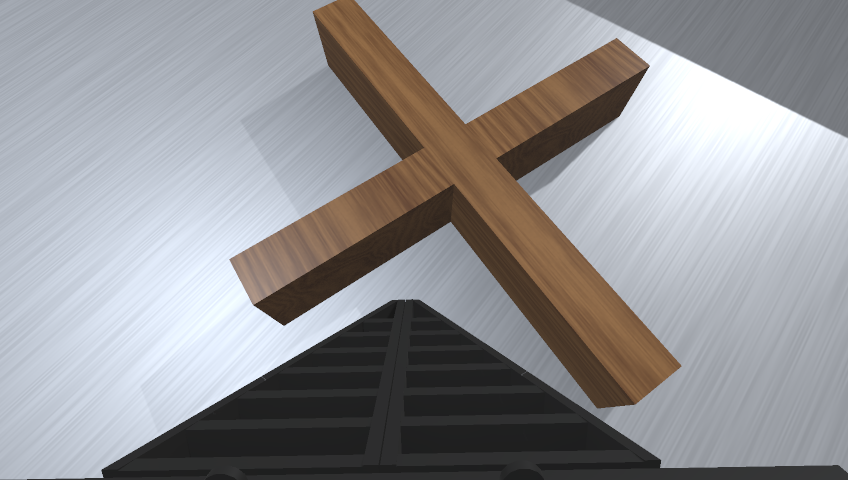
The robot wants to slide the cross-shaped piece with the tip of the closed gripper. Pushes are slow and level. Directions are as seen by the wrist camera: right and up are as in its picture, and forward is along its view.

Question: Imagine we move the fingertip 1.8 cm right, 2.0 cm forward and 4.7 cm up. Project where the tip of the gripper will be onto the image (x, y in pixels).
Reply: [463, 162]

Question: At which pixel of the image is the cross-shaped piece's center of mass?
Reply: [457, 175]

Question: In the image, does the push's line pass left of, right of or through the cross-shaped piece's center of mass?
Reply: Through it

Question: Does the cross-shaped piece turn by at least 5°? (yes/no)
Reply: no

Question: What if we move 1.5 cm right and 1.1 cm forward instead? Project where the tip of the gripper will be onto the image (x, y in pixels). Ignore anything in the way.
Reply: [454, 307]

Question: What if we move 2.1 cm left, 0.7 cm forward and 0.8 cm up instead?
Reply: [338, 283]

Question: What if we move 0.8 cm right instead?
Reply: [432, 313]
